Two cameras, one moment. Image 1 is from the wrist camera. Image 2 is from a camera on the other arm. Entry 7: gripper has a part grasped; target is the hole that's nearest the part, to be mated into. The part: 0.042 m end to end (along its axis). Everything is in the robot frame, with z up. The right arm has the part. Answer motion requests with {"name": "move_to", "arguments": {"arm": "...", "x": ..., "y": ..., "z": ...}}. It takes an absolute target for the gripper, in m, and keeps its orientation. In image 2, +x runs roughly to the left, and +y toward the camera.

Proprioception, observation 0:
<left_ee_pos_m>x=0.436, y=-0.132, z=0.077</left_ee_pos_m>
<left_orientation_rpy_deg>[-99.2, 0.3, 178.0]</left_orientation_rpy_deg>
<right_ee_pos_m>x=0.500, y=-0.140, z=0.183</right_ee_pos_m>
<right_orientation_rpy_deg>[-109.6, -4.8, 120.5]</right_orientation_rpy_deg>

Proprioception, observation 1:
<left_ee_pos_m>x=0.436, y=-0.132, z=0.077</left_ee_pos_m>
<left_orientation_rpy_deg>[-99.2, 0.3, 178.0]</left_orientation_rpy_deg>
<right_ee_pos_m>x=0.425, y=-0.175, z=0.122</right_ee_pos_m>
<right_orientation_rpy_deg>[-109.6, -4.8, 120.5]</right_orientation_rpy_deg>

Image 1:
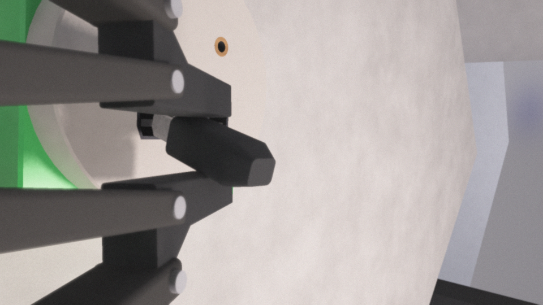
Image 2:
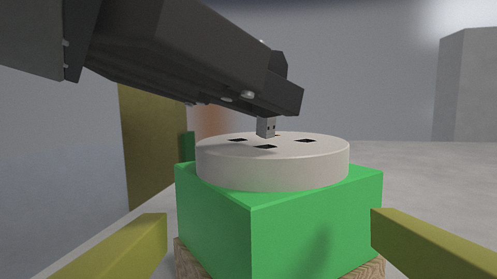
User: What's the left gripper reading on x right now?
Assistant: 0.436 m
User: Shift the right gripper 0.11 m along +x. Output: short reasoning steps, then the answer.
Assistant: Now at x=0.425, y=-0.175, z=0.122
Move by x=0.110, y=0.000, z=0.000
x: 0.425 + 0.110 = 0.535
y: -0.175 + 0.000 = -0.175
z: 0.122 + 0.000 = 0.122
Final answer: {"name": "move_to", "arguments": {"arm": "right", "x": 0.535, "y": -0.175, "z": 0.122}}
